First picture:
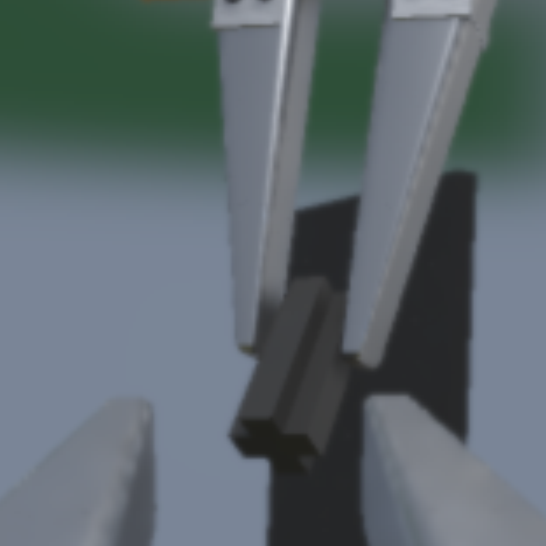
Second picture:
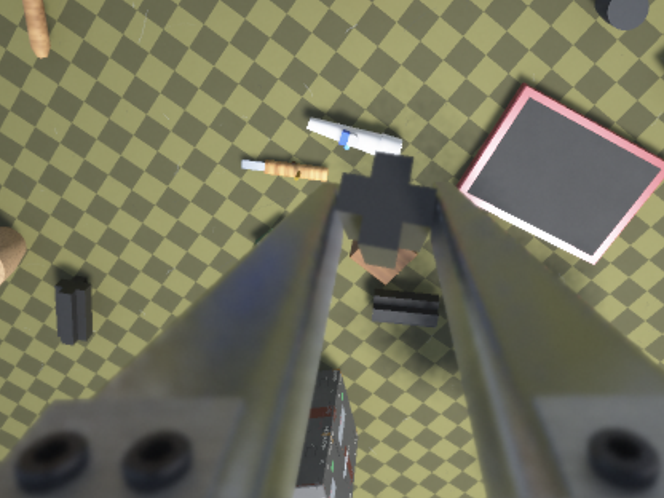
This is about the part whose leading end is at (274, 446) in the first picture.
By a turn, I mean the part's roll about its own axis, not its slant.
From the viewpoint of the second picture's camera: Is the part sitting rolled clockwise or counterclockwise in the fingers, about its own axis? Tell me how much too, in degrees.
clockwise, 11°
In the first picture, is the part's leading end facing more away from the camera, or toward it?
toward
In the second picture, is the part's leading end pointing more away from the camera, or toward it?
away
